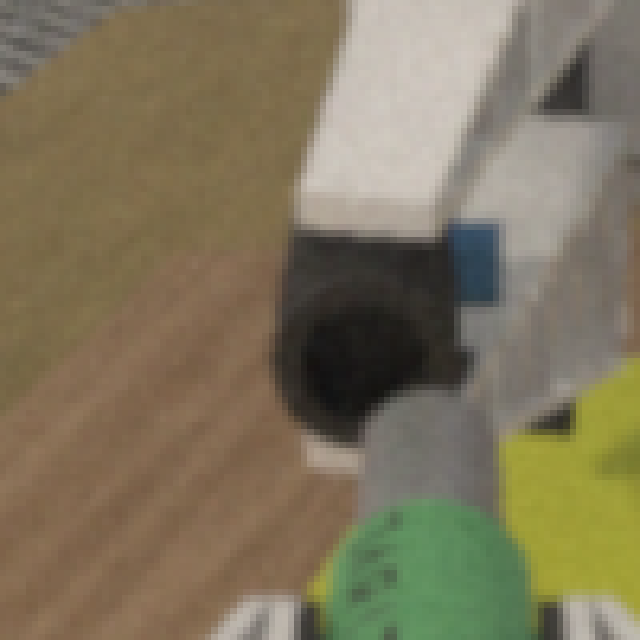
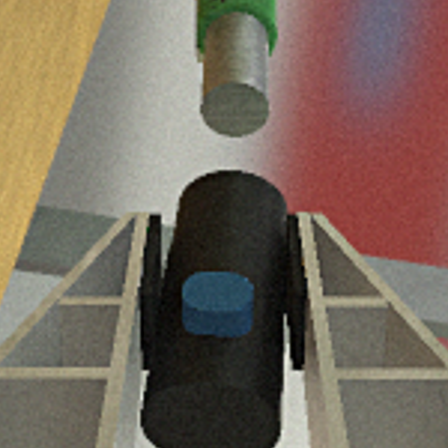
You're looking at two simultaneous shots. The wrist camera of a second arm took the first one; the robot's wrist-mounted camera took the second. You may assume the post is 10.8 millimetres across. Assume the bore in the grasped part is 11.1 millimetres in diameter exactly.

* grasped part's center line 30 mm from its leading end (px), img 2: [215, 379]
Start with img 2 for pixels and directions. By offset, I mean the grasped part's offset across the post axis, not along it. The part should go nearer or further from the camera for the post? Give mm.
Nearer, 6 mm.
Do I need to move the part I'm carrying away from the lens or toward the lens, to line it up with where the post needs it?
I need to move it toward the lens.
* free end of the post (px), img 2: [235, 110]
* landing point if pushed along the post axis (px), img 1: [359, 454]
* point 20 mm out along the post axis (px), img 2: [233, 197]
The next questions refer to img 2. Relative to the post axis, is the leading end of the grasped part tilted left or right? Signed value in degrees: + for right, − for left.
+3
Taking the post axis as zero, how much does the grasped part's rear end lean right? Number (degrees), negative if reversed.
-3
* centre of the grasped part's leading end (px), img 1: [364, 364]
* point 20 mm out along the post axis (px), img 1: [430, 348]
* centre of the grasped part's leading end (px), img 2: [232, 210]
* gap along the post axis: 17 mm
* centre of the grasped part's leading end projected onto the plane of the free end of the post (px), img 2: [234, 137]
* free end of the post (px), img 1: [430, 453]
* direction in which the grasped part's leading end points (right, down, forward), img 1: [0.00, 0.39, -0.92]
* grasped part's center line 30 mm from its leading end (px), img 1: [372, 253]
